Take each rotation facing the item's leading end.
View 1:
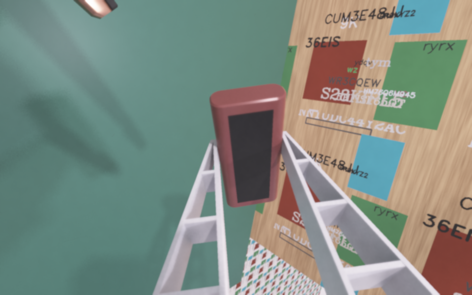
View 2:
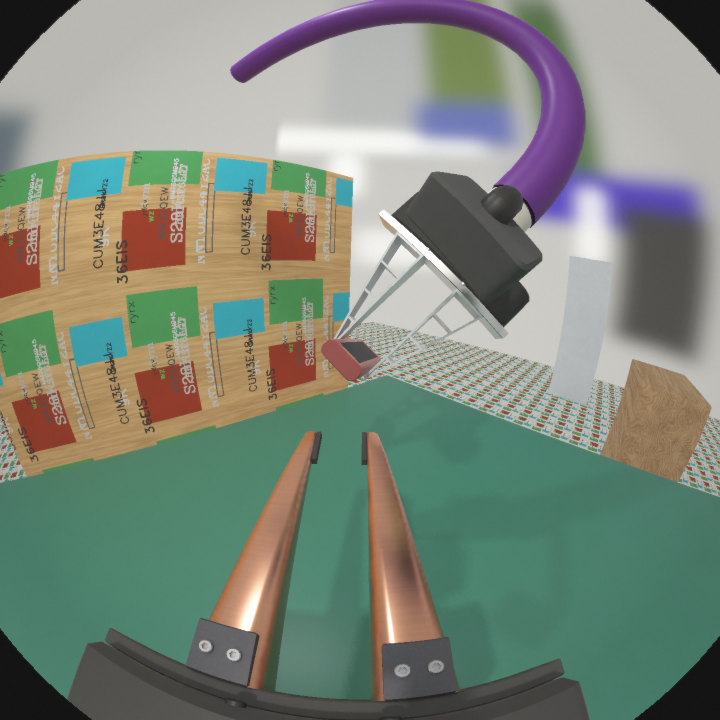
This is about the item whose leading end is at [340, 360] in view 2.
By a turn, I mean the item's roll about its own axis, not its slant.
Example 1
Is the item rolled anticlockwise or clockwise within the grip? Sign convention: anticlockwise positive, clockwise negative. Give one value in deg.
2
